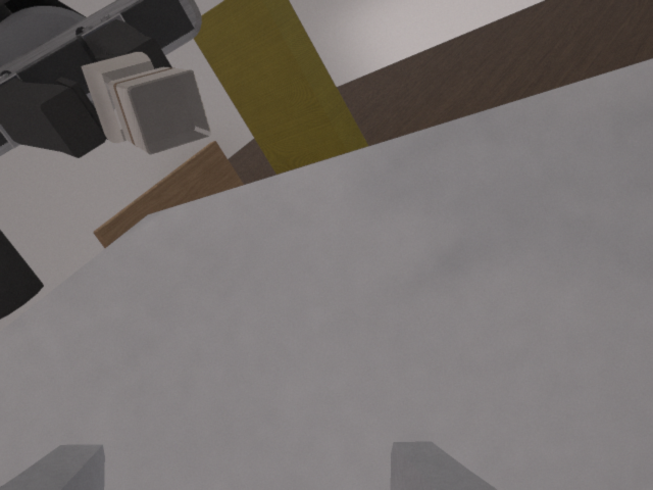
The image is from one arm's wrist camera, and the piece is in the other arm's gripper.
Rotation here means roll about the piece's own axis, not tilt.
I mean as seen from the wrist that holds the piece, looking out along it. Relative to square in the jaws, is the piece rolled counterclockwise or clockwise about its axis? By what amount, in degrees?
counterclockwise, 15°
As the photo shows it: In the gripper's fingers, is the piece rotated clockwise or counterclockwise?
clockwise
